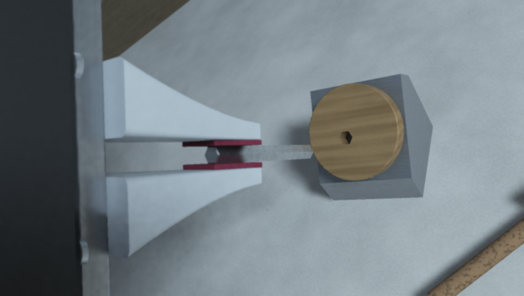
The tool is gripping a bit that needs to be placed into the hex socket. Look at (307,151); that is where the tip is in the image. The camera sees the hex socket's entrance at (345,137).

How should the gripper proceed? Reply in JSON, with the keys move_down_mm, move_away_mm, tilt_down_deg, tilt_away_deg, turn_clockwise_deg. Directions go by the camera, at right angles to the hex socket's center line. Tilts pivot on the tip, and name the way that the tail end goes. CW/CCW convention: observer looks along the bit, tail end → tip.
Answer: {"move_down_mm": -3.9, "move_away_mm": 1.4, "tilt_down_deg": 2, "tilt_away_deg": 0, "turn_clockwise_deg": -4}

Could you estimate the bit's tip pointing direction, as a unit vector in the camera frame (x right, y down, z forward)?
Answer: [0.59, -0.02, 0.81]

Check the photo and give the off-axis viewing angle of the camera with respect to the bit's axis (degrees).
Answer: 30.6

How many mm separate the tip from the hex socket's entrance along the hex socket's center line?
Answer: 32 mm

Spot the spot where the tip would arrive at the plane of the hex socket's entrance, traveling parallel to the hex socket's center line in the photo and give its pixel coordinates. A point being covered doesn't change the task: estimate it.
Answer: (349,147)

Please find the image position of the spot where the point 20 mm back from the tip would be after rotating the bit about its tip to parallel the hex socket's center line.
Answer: (273,154)
